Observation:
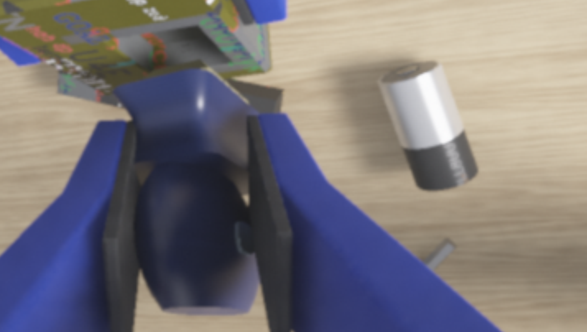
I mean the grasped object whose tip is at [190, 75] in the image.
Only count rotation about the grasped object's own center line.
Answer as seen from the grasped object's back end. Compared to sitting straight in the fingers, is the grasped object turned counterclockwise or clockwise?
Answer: Counterclockwise
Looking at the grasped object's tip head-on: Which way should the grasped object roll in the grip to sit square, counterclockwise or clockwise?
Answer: Counterclockwise
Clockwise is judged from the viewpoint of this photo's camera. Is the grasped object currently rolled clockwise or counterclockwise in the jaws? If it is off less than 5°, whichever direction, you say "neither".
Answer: Counterclockwise
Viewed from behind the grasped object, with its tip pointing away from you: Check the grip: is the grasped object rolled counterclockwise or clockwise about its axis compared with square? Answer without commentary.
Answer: Counterclockwise
